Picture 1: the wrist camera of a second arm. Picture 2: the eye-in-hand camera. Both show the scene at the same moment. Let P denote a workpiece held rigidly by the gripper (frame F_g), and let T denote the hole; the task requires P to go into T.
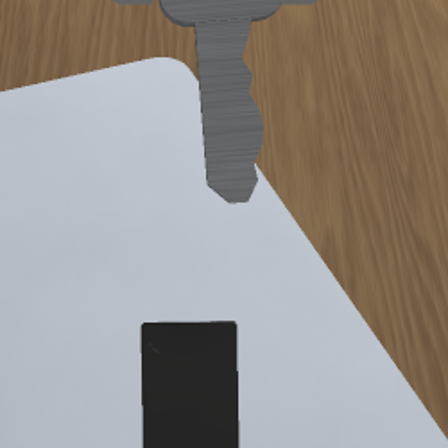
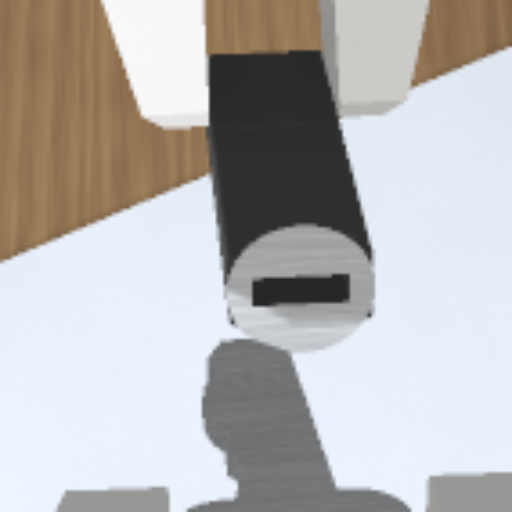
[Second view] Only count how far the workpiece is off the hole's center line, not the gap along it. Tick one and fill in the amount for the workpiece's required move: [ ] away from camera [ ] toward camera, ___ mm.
Away from camera, 5.9 mm

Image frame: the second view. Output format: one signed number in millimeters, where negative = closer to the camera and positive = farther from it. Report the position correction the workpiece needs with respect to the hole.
5.9

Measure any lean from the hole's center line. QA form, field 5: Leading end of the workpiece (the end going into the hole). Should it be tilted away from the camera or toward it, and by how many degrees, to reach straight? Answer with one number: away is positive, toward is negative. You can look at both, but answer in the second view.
-5°

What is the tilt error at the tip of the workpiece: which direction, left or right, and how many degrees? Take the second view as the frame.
Left, 5°

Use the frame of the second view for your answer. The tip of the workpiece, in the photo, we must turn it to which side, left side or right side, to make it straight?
right

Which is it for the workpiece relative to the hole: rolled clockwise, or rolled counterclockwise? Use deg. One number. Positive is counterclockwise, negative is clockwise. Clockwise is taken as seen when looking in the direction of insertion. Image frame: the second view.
0
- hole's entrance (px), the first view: (187, 322)
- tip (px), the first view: (238, 202)
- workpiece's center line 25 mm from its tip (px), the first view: (225, 30)
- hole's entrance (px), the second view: (301, 290)
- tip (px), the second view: (236, 351)
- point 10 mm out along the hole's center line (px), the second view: (311, 346)
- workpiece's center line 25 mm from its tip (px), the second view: (280, 504)
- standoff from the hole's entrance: 17.5 mm
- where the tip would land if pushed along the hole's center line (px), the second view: (223, 250)
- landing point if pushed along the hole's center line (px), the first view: (240, 321)

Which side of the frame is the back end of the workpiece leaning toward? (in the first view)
Left

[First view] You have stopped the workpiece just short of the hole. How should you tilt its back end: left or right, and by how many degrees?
Right, 4°
